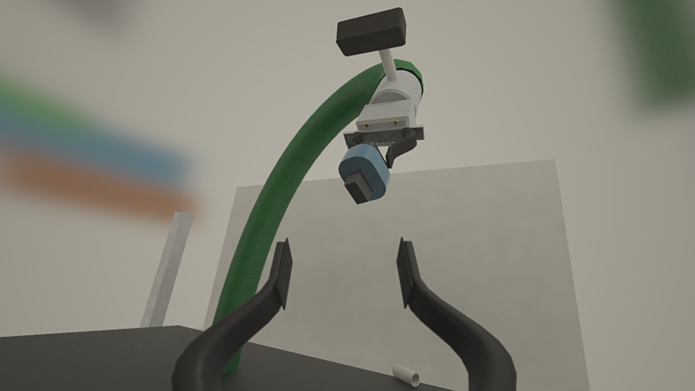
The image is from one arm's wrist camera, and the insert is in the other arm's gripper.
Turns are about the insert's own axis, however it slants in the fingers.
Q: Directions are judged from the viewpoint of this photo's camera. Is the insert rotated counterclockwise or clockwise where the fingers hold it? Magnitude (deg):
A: counterclockwise, 18°
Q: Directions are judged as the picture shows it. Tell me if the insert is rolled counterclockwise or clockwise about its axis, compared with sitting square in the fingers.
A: counterclockwise
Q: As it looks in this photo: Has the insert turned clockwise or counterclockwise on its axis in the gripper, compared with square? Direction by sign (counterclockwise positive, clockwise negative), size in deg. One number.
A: 18
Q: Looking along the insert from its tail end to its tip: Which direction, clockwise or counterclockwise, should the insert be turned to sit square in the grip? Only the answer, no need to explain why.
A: counterclockwise
